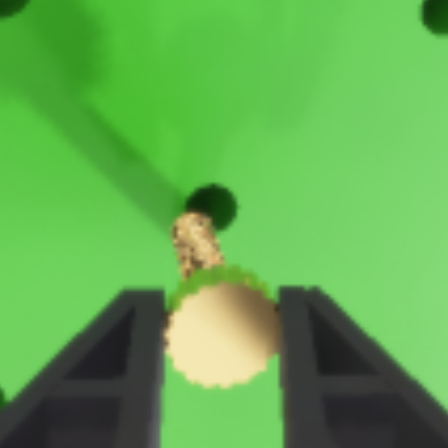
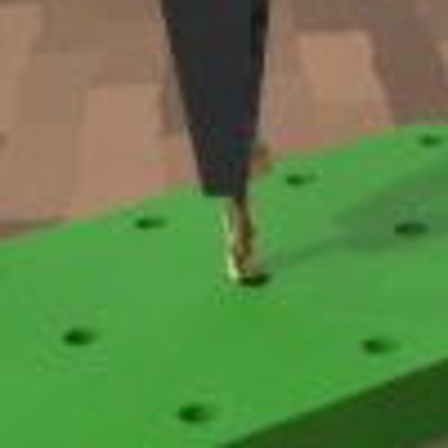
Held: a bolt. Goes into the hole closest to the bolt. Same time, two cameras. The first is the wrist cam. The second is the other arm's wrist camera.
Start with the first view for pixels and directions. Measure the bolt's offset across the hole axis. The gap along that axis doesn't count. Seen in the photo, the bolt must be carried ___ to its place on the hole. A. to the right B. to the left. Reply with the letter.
A

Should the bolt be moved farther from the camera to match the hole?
No

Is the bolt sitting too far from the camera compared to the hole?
Yes
